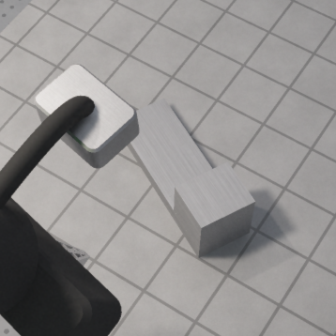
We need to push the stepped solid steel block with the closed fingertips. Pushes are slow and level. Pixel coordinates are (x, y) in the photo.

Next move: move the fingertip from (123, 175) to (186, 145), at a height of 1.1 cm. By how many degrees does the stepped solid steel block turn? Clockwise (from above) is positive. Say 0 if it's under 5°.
32
